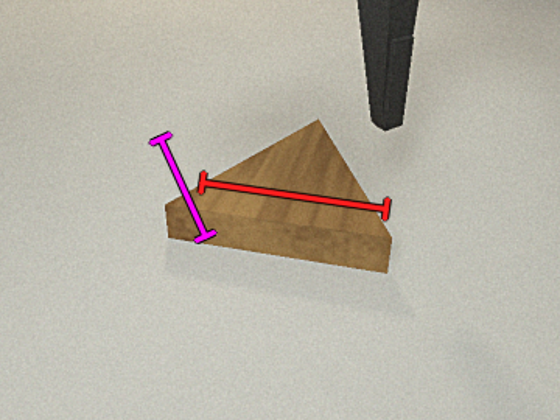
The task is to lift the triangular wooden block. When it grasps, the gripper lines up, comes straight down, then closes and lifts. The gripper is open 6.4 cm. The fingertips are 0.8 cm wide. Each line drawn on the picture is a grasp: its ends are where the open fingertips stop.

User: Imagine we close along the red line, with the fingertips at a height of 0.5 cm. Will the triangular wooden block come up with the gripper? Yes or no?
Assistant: Yes
